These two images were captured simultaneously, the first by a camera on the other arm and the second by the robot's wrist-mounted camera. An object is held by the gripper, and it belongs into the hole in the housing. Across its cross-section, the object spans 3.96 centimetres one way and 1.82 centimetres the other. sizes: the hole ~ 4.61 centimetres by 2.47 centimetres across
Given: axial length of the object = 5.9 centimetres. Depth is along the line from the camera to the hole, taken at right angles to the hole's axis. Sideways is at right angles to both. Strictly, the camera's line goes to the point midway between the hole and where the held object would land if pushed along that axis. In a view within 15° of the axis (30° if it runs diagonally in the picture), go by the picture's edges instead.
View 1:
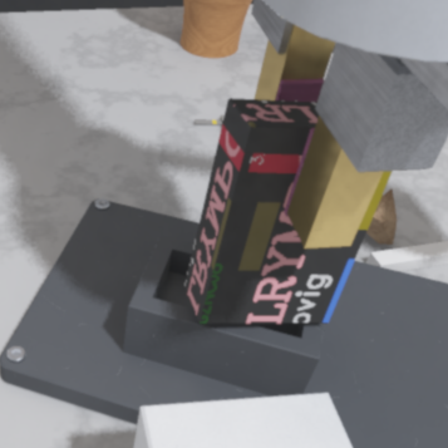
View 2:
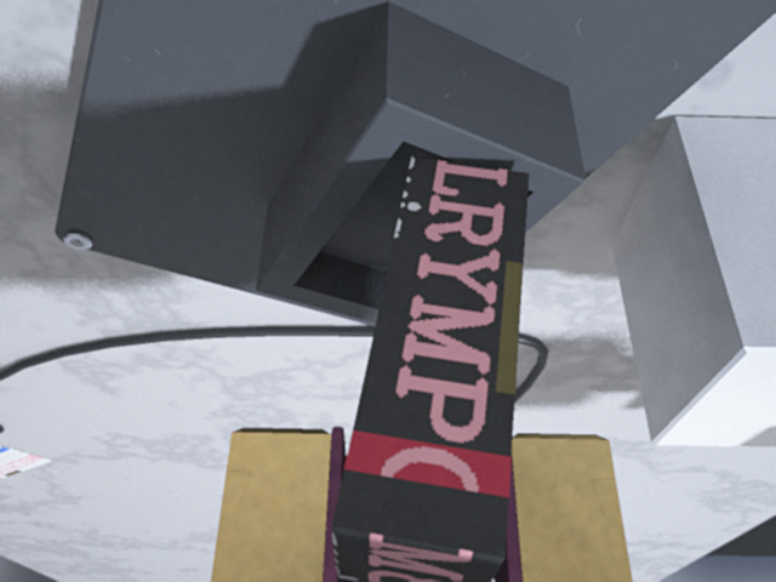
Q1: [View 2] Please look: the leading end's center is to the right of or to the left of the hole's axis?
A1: Right
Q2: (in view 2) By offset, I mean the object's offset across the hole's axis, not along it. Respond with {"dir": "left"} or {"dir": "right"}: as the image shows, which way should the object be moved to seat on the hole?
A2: {"dir": "left"}
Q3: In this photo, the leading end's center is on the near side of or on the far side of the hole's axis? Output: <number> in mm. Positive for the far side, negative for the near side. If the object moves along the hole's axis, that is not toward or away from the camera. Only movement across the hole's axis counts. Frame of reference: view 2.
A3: -3
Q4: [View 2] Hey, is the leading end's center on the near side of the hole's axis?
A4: Yes
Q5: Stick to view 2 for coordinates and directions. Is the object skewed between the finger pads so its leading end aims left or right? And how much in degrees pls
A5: 9° right
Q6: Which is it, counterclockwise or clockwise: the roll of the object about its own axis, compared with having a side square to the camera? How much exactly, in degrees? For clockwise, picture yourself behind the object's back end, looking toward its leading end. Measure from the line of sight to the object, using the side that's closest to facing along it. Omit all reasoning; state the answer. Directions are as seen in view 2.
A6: 1° clockwise
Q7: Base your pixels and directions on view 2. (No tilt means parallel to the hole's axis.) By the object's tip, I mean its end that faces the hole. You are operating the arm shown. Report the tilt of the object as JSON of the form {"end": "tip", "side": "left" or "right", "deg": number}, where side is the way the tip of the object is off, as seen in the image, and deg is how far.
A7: {"end": "tip", "side": "right", "deg": 8}
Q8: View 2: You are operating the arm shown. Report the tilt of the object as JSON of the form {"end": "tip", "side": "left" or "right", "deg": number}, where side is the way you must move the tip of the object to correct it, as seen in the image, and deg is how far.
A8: {"end": "tip", "side": "left", "deg": 8}
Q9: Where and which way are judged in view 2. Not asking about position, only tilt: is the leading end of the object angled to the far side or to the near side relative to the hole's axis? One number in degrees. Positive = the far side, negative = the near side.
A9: 6
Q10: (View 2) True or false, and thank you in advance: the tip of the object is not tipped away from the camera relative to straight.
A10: False
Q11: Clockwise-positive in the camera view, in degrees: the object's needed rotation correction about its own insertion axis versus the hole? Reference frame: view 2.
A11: 26°
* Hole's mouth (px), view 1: [233, 290]
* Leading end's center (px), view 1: [254, 305]
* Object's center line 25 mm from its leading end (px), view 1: [277, 233]
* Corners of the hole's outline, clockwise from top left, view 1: [172, 249], [311, 284], [301, 338], [152, 297]
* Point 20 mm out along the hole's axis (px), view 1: [246, 242]
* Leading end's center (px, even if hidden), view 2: [456, 247]
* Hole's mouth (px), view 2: [401, 243]
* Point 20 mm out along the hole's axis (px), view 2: [401, 339]
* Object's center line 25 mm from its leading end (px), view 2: [439, 367]
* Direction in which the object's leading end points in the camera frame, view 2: [0.17, -0.78, 0.60]
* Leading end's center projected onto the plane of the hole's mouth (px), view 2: [455, 233]
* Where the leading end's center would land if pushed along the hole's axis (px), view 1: [252, 312]
